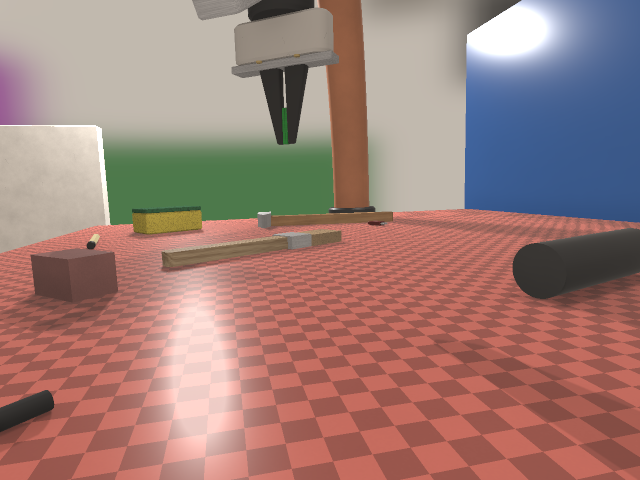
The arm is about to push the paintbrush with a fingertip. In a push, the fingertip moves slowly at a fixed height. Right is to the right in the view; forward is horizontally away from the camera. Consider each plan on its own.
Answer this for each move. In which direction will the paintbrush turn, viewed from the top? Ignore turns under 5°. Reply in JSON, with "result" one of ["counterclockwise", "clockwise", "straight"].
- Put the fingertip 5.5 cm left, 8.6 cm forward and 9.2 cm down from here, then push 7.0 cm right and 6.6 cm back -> {"result": "counterclockwise"}
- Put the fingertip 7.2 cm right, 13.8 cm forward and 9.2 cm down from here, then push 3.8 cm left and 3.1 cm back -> {"result": "straight"}
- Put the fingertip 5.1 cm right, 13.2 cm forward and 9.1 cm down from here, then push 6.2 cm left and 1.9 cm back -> {"result": "counterclockwise"}
